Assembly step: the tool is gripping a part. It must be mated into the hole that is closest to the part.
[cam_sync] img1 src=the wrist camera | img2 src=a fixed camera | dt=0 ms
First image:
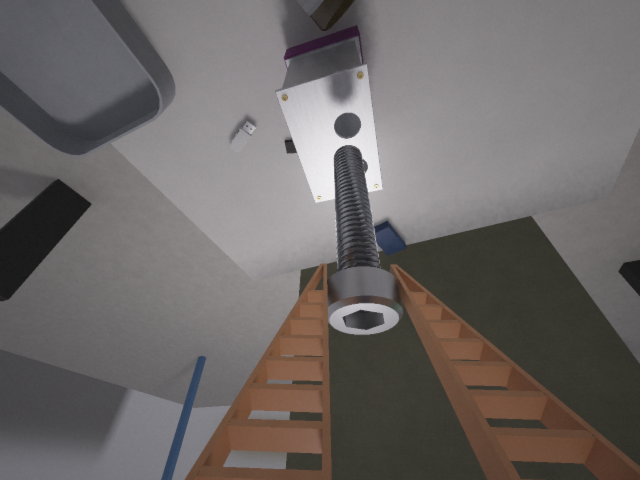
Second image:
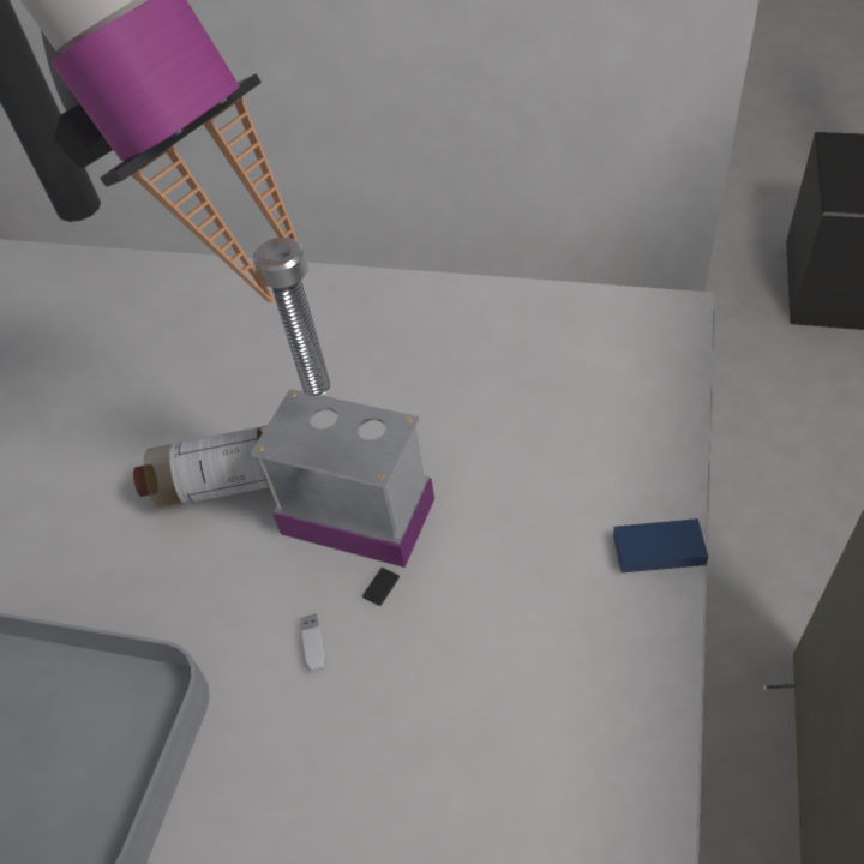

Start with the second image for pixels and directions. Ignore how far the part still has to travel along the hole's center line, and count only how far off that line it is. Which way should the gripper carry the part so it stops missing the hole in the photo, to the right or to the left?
It should carry it to the left.
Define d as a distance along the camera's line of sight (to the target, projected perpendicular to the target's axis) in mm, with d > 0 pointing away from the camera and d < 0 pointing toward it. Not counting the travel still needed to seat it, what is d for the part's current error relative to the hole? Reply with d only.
-4.5
